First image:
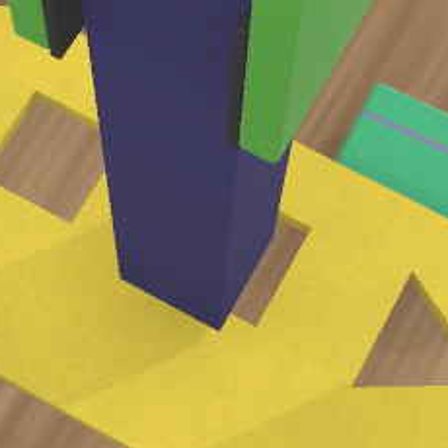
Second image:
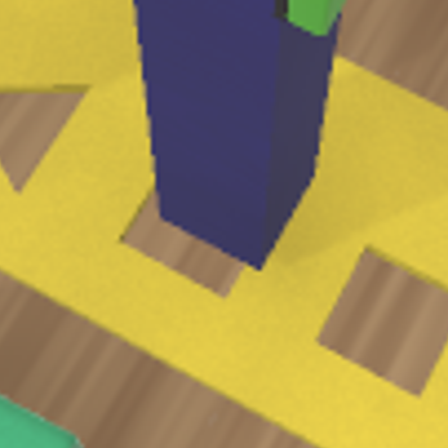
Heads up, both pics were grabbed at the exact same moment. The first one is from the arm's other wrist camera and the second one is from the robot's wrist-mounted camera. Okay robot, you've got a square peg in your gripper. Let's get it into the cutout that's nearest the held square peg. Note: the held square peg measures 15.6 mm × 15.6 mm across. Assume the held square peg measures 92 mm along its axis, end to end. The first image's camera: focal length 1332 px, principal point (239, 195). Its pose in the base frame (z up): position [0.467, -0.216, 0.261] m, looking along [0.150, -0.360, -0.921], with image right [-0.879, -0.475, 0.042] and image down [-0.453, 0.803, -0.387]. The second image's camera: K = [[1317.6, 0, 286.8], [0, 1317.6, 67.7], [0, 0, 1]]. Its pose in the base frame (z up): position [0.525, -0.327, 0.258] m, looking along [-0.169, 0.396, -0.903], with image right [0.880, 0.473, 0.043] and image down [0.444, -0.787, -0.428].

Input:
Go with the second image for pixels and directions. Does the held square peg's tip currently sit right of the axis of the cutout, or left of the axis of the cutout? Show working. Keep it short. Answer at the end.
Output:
Leading end at (237, 198), cutout at (202, 217)
Gap along the axis ≈ 1.6 mm
Pushed straight in, it lands at (237, 202)
Its miss has a component of 35.3 px right
Scale that way ≈ 7.26 px/mm
Offset = 35.3 / 7.26 = 4.9 mm
So: right

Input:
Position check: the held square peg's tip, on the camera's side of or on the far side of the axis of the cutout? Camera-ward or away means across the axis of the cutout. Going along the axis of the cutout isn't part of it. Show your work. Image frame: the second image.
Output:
The second image: leading end at (237, 198), cutout at (202, 217)
The first image: leading end at (197, 259), cutout at (231, 248)
Let g be the gap along the axis, d the offset away from the second image's camera, and s the offset to the right in the second image
s ≈ 4.9 mm
In the second image it looks 2.3 mm out along the axis: 0.32 g + 0.95 d - 0.04 s = 2.3
In the first image it looks -1.9 mm out along the axis: 0.35 g - 0.93 d - 0.12 s = -1.9
Solving: g = 1.7 mm, d = 2.1 mm
So: far side

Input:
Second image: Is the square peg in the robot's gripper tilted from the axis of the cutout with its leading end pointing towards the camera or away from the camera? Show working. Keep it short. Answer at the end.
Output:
Leading end at (237, 198)
50 mm back along its center line: (242, 21)
If it were straight, that would be at (242, 34)
The difference has a component of 12.7 px away from the camera
At about 8.63 px/mm, that's 12.7 / 8.63 = 1.5 mm
Its tail end leans asin(1.5 / 50) = 2° that way, so its leading end points towards the camera
So: towards
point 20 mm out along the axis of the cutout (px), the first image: (237, 193)
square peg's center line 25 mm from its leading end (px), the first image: (199, 194)
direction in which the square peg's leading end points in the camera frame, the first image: [-0.04, 0.36, 0.93]
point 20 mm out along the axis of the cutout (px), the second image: (200, 164)
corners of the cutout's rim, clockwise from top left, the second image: (180, 140), (285, 195), (225, 299), (117, 240)
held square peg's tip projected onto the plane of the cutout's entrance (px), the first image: (197, 263)

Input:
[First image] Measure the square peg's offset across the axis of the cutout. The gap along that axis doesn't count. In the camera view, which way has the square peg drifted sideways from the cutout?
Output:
To the left

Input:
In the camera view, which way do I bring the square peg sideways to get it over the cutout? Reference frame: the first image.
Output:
To the right
